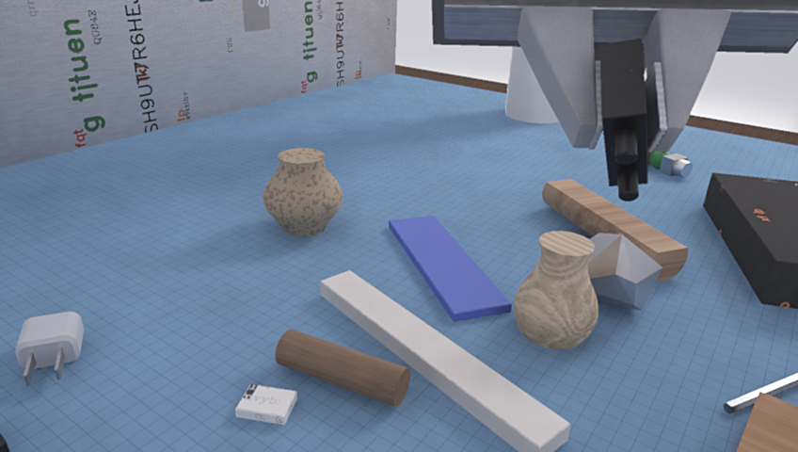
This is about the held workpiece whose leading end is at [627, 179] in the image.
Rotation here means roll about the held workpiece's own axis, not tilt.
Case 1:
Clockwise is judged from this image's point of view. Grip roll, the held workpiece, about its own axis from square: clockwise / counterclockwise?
counterclockwise
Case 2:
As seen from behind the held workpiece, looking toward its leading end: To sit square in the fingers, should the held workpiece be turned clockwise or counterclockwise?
counterclockwise
